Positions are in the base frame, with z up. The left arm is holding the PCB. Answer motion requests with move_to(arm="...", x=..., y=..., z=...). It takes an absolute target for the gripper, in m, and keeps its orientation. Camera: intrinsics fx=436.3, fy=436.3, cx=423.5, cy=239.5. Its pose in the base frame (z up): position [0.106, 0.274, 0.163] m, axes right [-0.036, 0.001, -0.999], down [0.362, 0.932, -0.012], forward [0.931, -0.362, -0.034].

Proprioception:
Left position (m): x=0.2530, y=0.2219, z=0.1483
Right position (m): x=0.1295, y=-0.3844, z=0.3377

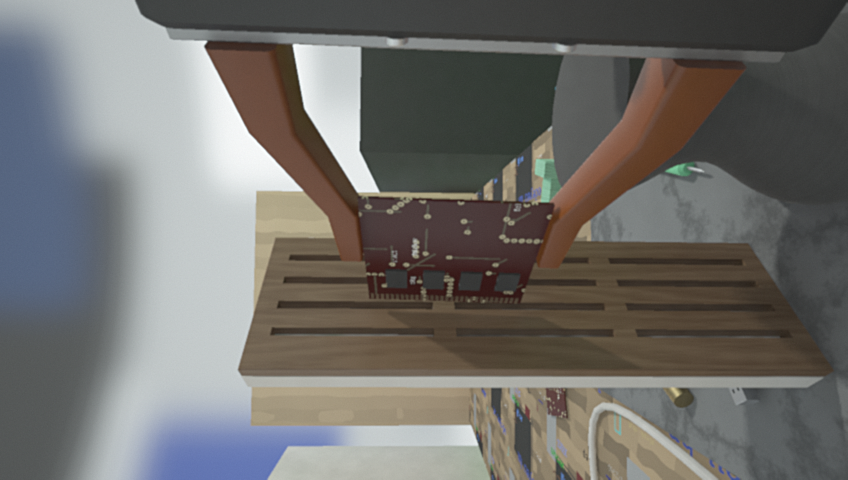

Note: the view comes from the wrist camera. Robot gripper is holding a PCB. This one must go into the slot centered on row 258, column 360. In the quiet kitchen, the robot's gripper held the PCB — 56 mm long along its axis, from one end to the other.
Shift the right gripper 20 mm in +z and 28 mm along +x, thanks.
move_to(arm="right", x=0.1575, y=-0.3844, z=0.3577)
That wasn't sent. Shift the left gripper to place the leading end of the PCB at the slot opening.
move_to(arm="left", x=0.2644, y=0.2005, z=0.1846)
